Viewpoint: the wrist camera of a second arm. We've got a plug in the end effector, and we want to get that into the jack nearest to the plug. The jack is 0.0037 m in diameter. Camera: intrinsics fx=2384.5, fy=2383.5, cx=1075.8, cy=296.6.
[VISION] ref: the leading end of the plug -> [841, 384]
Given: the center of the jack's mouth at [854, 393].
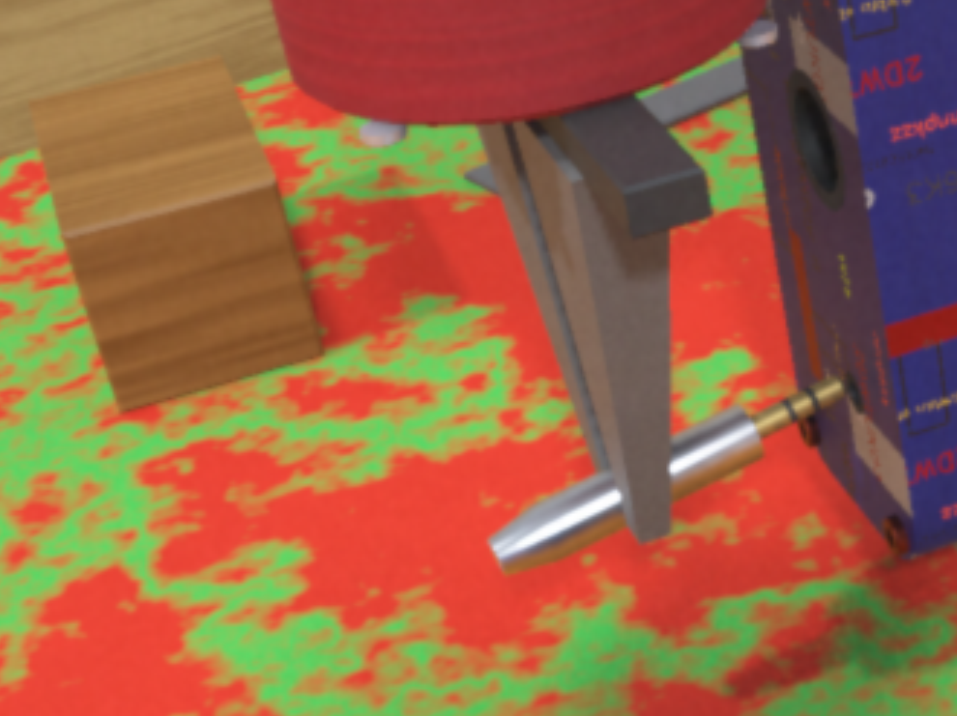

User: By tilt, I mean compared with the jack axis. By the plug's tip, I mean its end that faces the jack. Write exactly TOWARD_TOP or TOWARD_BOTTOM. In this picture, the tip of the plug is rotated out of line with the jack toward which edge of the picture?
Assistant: TOWARD_TOP
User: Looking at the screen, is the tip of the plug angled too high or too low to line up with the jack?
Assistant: Too high
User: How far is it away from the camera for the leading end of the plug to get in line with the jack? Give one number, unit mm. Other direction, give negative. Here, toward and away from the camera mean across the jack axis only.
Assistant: 1.6
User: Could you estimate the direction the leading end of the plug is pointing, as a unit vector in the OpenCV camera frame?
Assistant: [0.85, -0.43, 0.32]
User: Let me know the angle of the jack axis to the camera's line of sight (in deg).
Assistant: 75°
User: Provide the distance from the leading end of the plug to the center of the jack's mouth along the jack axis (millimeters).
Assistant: 1.8 mm
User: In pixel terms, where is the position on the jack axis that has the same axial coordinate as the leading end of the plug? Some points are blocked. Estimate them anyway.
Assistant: [842, 397]
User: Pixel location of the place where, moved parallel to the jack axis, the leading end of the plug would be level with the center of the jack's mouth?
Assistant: [853, 380]
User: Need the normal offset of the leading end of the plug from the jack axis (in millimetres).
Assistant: 2.3 mm
